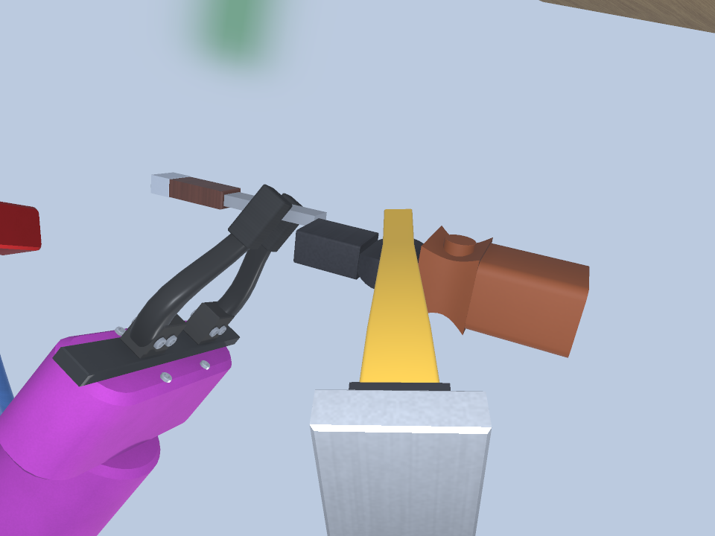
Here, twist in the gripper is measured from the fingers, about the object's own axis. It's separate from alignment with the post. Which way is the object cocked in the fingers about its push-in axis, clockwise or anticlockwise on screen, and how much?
clockwise, 17°
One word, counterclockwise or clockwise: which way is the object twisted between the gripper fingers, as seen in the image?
clockwise
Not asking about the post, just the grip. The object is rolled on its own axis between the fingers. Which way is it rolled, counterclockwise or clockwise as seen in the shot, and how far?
Clockwise, 17°
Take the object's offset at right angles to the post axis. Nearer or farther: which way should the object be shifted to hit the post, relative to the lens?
Farther
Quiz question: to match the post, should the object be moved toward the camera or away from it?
Away from it
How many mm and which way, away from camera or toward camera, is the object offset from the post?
31.9 mm toward the camera.
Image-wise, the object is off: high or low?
Low
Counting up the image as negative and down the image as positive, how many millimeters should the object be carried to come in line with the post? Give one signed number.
-8.7 mm
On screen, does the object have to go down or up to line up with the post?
Up
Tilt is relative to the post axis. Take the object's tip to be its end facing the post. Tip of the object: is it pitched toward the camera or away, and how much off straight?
Toward, 3°
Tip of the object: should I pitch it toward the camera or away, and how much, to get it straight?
Away, 3°
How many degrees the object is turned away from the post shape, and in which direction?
4° counterclockwise
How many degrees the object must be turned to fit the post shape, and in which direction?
4° clockwise
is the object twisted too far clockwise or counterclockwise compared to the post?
counterclockwise
